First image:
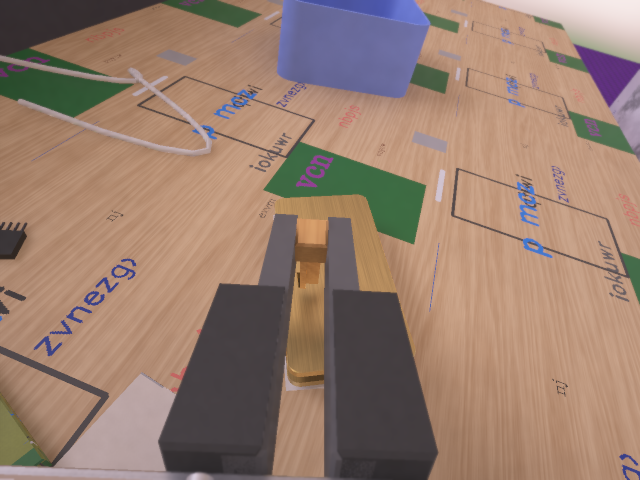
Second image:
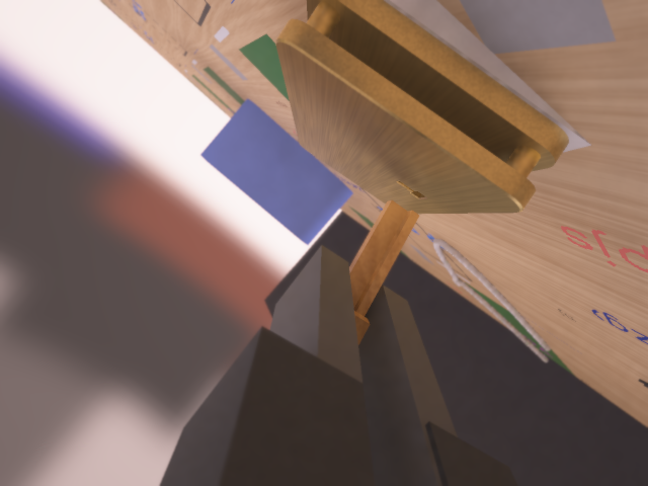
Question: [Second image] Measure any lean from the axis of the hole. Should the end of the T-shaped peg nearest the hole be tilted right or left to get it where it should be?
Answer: right

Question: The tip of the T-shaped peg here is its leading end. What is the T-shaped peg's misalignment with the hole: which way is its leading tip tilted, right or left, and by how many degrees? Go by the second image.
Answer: Left, 4 degrees

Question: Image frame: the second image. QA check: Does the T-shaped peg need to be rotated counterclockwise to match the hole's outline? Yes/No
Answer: Yes

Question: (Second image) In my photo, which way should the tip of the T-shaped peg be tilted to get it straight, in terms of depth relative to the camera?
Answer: Toward the camera

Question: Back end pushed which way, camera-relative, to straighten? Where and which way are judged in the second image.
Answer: Away from the camera.

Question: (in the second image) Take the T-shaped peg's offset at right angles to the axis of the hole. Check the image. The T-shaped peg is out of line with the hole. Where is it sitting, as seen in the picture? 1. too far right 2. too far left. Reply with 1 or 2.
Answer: 1

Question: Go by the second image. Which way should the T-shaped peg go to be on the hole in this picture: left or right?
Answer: left

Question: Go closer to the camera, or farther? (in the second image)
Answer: Farther.

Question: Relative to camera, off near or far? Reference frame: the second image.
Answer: Near
